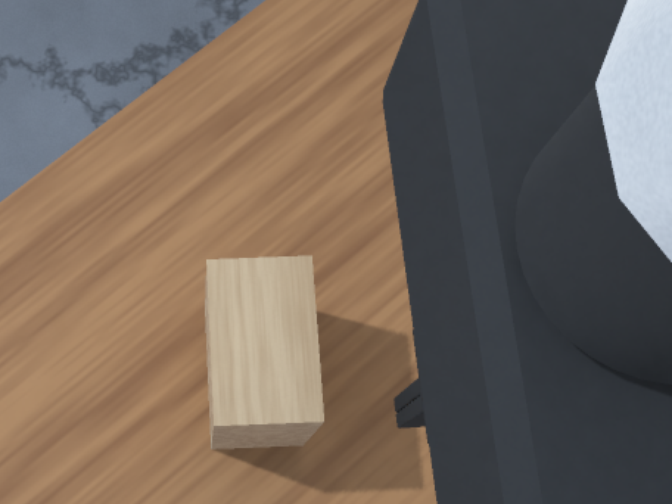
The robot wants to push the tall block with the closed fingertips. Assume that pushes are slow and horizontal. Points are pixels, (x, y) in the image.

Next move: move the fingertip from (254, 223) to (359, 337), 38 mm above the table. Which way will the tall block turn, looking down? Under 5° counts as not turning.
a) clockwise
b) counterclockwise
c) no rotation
a
